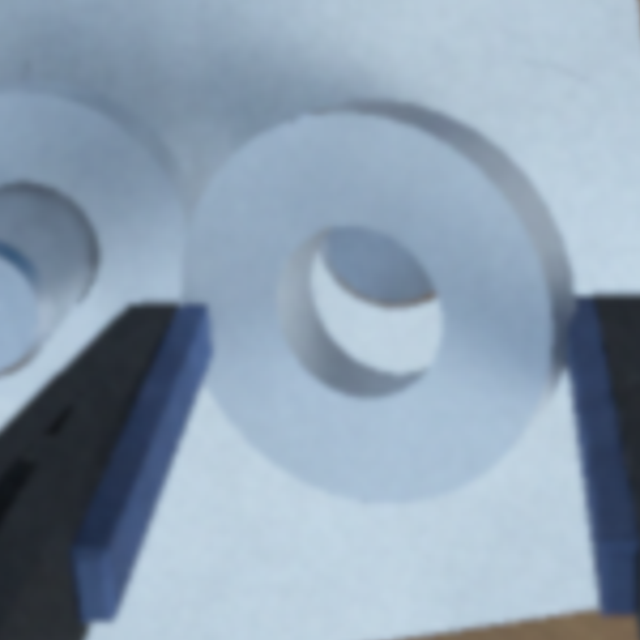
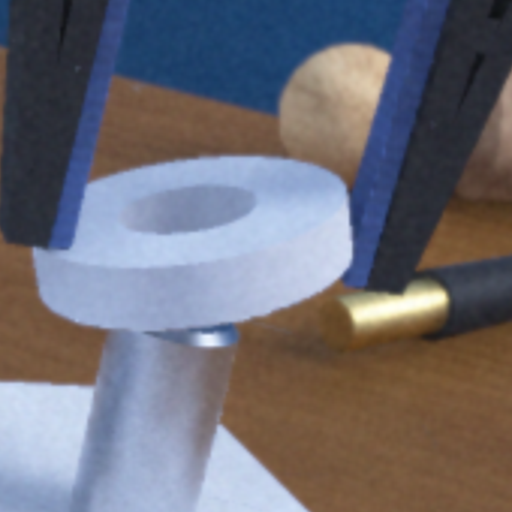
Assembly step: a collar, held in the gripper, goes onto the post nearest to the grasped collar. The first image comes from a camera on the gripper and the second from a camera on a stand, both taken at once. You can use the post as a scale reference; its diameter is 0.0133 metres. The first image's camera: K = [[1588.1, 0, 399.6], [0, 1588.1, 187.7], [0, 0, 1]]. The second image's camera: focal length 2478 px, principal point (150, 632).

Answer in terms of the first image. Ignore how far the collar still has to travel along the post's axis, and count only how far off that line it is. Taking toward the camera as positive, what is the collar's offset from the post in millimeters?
-2.7 mm

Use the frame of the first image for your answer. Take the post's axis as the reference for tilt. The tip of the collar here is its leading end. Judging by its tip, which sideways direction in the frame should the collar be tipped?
Left

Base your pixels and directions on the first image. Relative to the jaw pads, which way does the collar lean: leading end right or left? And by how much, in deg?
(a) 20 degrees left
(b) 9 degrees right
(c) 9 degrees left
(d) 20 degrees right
d
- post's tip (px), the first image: (394, 238)
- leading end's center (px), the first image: (389, 290)
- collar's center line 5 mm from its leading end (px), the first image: (365, 307)
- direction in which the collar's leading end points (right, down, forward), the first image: [0.38, -0.21, 0.90]
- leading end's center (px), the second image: (195, 271)
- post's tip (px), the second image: (178, 312)
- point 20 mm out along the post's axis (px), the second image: (223, 122)
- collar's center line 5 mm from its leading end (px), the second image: (189, 223)
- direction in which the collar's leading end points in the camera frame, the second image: [0.13, 0.87, 0.47]
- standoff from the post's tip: 5.4 mm
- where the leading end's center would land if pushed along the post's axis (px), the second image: (183, 322)
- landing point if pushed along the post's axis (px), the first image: (393, 269)

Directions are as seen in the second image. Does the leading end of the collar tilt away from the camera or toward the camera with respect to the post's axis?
away

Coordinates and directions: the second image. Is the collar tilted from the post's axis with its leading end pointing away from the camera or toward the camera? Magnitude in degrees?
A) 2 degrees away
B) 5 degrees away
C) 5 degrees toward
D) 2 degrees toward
B
